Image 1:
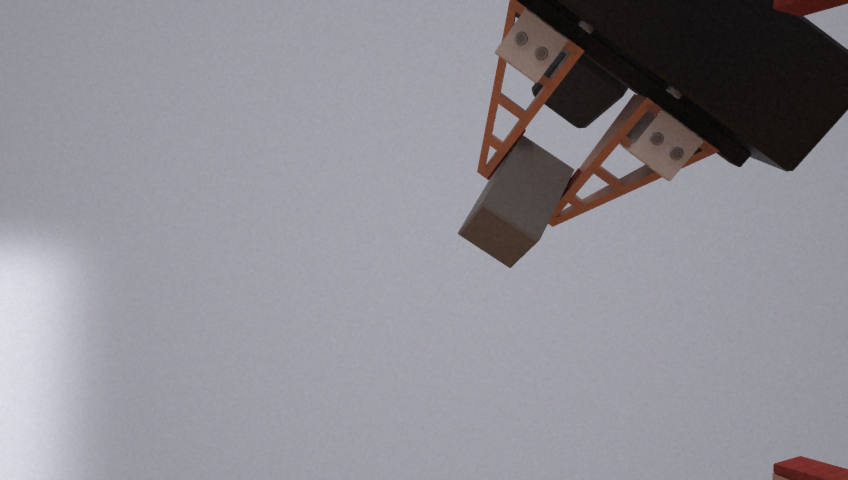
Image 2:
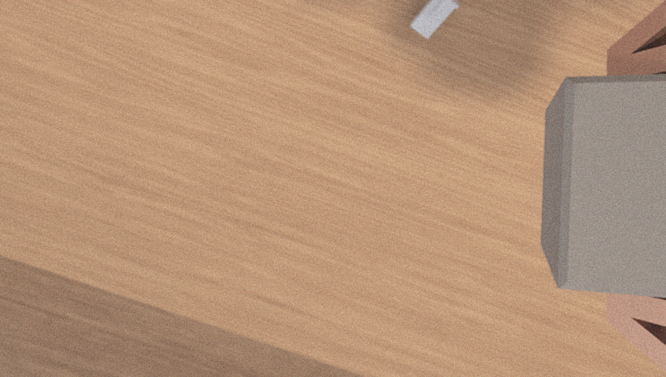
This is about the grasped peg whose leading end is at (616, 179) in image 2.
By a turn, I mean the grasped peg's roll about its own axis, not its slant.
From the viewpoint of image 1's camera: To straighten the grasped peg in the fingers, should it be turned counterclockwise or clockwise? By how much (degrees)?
2 degrees clockwise

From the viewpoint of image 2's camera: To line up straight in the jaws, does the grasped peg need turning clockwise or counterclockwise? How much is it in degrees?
2 degrees counterclockwise

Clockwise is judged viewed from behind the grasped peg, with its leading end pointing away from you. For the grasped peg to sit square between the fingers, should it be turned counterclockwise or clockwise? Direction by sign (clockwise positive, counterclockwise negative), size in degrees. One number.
-2
